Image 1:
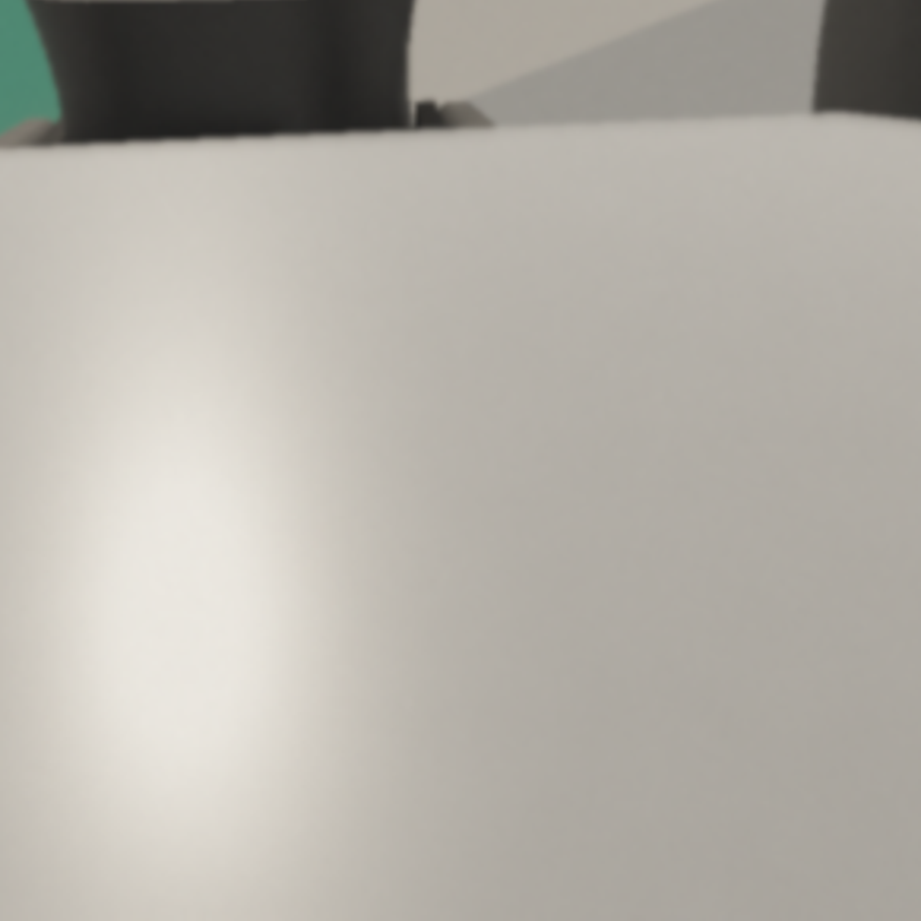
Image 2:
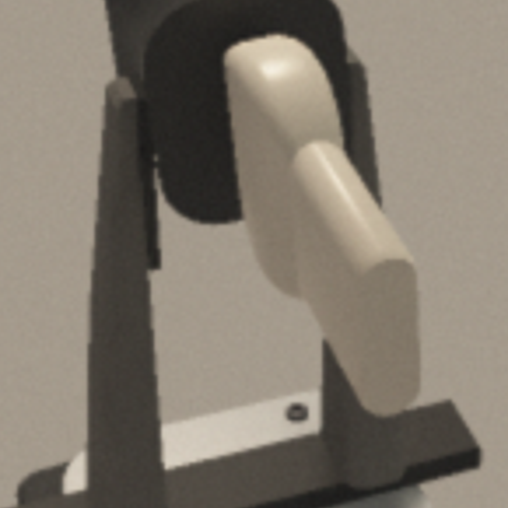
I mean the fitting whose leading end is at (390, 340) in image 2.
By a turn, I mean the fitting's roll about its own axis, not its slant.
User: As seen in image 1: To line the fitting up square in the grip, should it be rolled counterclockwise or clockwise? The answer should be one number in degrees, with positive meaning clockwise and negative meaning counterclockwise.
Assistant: -4.4

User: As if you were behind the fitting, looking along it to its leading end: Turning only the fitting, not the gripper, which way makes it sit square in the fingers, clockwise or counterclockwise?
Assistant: Counterclockwise
